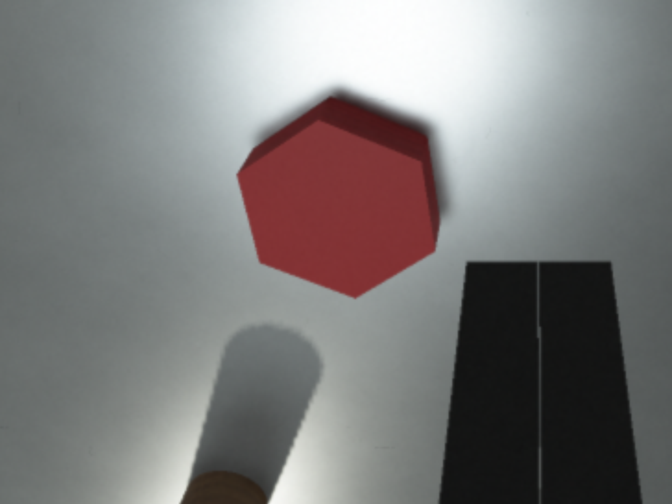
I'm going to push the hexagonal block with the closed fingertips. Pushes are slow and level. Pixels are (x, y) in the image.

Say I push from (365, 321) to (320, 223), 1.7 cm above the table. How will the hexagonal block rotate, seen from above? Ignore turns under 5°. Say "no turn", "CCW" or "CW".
CW

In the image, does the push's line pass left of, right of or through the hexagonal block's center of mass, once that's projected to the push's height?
Left of it

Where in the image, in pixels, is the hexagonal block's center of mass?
(343, 199)
